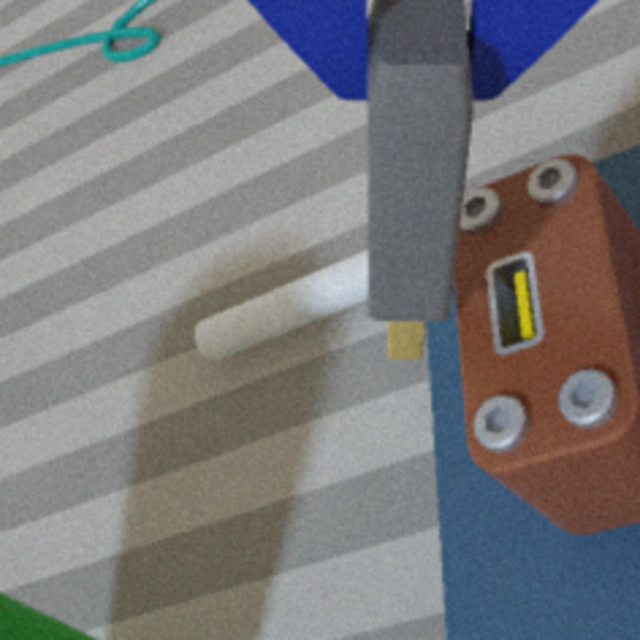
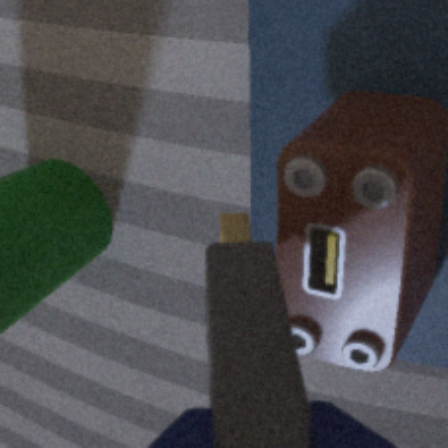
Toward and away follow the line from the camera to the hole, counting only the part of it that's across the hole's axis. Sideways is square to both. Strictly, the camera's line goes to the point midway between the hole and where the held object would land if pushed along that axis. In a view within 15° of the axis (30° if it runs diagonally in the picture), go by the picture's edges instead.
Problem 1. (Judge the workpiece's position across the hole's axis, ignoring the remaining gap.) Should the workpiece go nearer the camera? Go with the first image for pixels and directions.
Yes
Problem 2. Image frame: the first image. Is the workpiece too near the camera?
No
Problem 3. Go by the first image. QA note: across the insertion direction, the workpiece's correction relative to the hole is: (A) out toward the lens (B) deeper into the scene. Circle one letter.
A
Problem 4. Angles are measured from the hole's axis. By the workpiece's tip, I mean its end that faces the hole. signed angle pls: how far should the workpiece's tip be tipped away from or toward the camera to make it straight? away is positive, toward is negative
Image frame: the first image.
-20°
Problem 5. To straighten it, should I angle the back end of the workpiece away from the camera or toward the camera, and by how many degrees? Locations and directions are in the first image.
Away from the camera, 20 degrees
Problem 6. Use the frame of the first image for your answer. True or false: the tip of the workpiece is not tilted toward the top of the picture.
True
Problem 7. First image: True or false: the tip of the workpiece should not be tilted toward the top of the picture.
False
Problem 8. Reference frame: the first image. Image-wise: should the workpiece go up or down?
Up
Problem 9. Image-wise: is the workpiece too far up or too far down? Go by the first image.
Too far down
